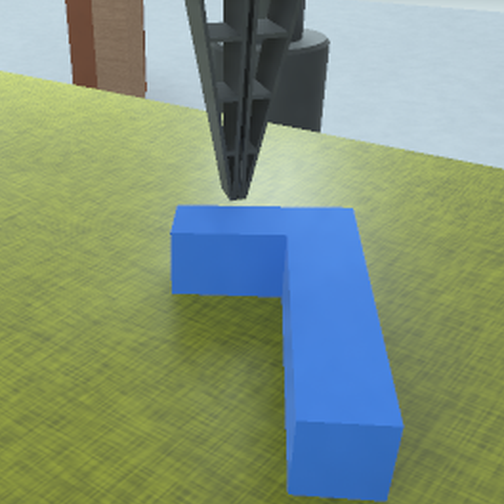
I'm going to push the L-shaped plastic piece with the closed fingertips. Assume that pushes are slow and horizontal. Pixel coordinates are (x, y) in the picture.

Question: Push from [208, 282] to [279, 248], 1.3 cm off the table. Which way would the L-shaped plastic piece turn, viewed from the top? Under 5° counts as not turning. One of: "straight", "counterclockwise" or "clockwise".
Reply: clockwise
